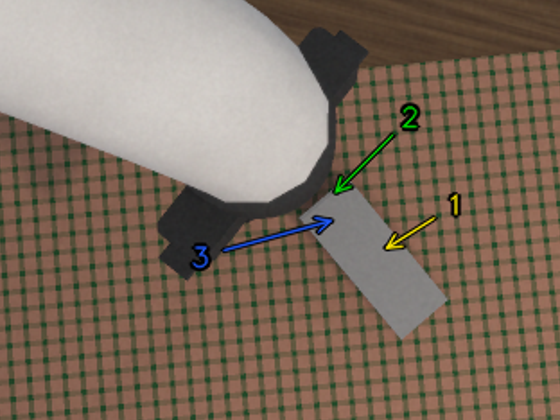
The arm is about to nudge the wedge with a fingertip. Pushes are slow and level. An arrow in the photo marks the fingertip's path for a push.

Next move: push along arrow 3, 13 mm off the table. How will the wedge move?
It slides, and turns clockwise by about 25° (seen from above).
